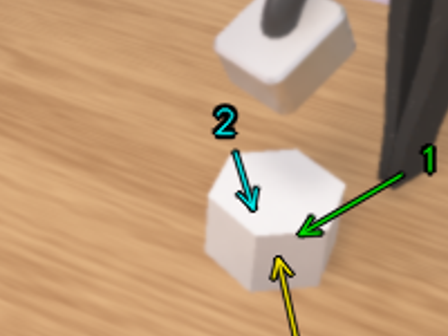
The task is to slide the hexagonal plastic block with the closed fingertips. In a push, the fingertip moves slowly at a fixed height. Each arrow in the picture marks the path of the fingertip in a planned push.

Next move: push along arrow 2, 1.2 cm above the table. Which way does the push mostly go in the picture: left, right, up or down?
down

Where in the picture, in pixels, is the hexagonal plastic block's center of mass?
[273, 218]

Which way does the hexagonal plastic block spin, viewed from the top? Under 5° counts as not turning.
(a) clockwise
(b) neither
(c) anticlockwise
c
